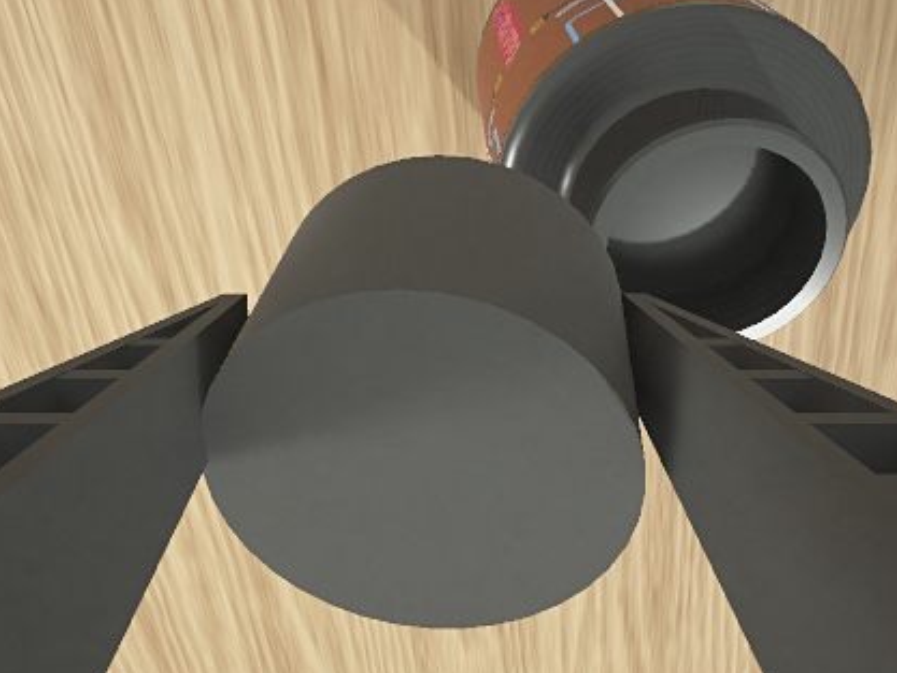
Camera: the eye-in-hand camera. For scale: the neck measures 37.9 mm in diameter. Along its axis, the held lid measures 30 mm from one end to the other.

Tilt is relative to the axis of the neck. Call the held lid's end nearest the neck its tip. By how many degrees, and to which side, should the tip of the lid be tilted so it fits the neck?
7° to the left

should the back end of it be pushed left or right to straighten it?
right

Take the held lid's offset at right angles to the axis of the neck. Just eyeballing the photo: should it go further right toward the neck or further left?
It should go further right.

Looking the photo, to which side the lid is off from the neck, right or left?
Left

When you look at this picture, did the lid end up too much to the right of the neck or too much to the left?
left
